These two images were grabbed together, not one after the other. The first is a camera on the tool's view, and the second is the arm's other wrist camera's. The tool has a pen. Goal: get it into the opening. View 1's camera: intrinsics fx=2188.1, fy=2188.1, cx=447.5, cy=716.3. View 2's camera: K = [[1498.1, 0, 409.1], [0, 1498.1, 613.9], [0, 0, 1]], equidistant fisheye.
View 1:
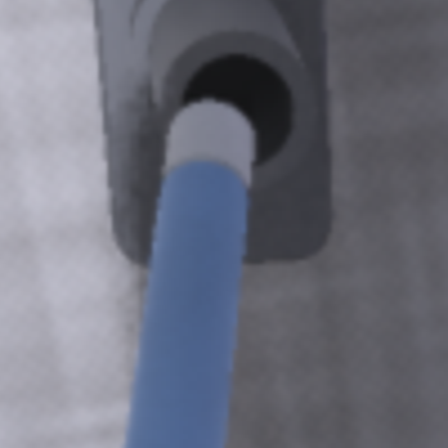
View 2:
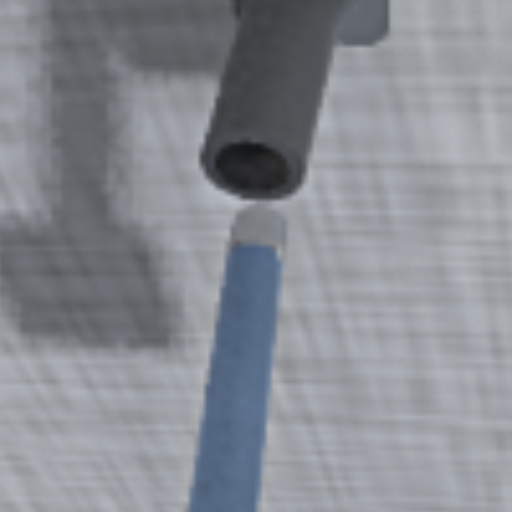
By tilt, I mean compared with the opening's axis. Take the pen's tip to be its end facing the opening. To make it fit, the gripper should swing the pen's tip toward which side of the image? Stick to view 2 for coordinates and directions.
Right
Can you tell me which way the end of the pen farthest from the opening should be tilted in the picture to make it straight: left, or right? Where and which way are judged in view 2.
Left
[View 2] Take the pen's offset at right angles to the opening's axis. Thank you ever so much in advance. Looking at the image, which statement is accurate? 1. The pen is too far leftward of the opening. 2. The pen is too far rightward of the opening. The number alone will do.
2
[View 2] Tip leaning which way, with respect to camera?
Away from the camera.
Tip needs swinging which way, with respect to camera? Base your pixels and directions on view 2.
Toward the camera.
